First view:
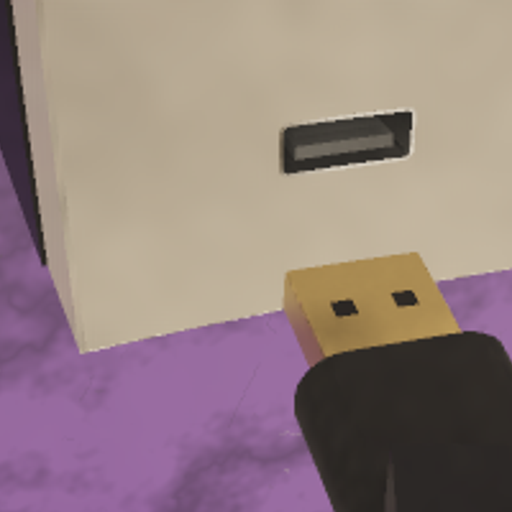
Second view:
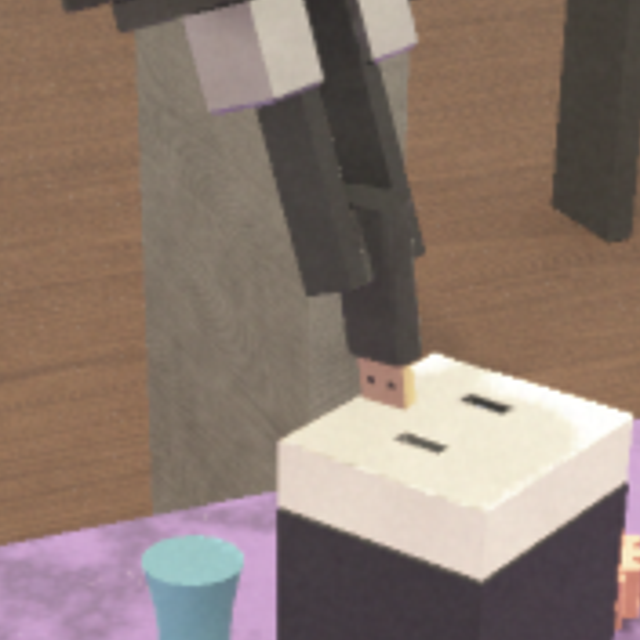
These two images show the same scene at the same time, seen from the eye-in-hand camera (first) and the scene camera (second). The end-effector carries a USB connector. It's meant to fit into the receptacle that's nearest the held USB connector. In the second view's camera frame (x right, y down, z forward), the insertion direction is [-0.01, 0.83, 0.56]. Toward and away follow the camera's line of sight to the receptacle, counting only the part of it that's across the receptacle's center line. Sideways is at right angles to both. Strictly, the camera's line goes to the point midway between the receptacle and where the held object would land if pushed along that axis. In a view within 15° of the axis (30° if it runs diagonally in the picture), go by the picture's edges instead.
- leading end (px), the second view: (389, 400)
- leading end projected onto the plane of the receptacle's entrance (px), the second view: (387, 448)
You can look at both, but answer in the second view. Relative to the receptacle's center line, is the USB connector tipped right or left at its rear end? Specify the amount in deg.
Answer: 6.8° left
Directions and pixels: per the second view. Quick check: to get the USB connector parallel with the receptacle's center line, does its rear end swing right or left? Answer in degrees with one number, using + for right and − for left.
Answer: 6.8
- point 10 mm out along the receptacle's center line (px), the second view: (422, 403)
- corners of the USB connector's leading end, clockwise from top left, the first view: (284, 269), (418, 249), (411, 286), (281, 307)
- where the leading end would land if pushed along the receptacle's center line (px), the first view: (302, 211)
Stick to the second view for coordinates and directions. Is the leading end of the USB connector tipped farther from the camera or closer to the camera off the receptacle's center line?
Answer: farther
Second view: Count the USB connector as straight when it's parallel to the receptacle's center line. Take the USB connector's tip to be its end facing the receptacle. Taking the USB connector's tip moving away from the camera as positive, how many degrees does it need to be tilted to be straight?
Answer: -5.9°
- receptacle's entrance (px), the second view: (421, 443)
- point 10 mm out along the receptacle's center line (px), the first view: (391, 192)
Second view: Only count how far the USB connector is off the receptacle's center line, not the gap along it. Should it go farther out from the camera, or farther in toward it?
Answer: Farther out from the camera, 3.2 mm.
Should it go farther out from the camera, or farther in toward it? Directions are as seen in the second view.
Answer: Farther out from the camera, 3.2 mm.
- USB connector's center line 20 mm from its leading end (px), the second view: (381, 320)
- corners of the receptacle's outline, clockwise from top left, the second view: (392, 439), (405, 432), (449, 447), (437, 454)
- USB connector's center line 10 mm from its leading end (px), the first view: (389, 358)
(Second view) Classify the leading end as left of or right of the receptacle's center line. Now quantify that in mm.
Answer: 7.5 mm left
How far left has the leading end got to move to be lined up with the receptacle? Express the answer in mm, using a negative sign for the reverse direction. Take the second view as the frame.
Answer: -7.5
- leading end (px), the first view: (349, 278)
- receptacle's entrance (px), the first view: (348, 141)
